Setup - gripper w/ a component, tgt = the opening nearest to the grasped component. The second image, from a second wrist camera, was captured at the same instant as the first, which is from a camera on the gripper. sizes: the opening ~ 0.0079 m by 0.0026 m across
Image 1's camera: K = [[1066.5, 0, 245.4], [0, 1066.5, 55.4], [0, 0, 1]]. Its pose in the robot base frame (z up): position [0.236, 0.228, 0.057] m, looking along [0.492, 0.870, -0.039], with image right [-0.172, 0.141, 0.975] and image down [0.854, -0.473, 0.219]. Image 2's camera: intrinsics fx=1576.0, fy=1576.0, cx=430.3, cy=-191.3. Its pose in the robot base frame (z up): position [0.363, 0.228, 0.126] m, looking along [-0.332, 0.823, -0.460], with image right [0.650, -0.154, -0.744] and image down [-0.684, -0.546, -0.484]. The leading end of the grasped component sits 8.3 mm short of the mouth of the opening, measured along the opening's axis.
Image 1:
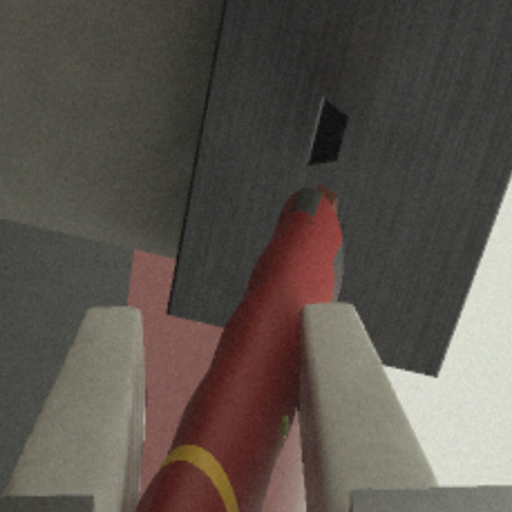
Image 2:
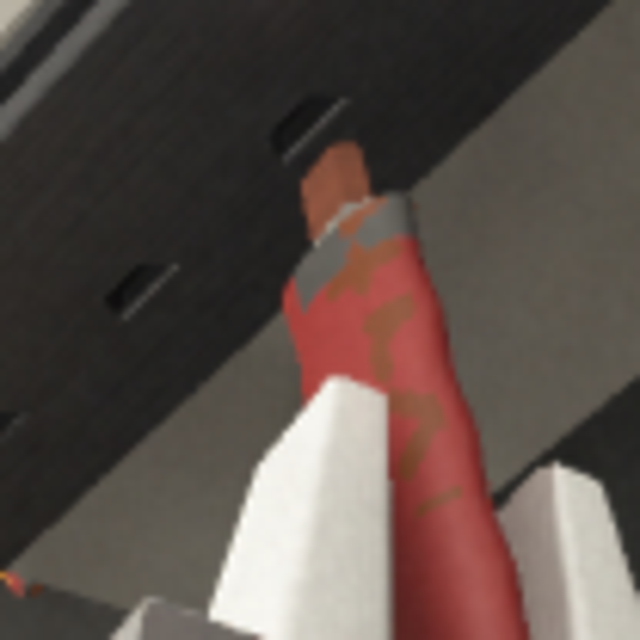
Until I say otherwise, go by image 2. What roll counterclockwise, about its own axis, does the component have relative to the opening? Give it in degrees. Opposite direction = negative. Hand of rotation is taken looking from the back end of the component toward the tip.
10
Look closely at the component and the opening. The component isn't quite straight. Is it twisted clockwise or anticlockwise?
anticlockwise
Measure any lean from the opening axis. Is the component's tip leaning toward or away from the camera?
It's leaning toward the camera.
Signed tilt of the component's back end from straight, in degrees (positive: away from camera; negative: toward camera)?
+8°
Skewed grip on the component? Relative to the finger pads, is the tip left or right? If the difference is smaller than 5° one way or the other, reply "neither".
left
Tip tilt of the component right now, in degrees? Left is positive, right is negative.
+5°
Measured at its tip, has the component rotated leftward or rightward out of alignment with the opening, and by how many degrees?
Leftward, 5°
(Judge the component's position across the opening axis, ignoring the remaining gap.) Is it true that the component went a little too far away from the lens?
No
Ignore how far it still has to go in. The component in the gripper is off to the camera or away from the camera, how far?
To the camera, 3 mm.
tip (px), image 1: [327, 213]
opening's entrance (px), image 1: [328, 135]
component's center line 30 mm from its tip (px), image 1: [237, 428]
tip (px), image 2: [325, 167]
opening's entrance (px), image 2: [301, 124]
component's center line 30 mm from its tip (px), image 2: [419, 557]
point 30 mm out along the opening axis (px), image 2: [340, 448]
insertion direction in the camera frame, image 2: [-0.15, -0.55, 0.82]
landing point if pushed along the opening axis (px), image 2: [315, 91]
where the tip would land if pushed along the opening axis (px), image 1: [333, 165]
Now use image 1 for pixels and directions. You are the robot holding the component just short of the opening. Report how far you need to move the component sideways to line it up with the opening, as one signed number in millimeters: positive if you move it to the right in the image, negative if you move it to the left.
-1 mm
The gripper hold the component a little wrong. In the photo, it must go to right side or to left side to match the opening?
Left side
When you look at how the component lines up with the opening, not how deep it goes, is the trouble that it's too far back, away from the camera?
Yes
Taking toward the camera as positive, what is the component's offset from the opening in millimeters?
-4 mm
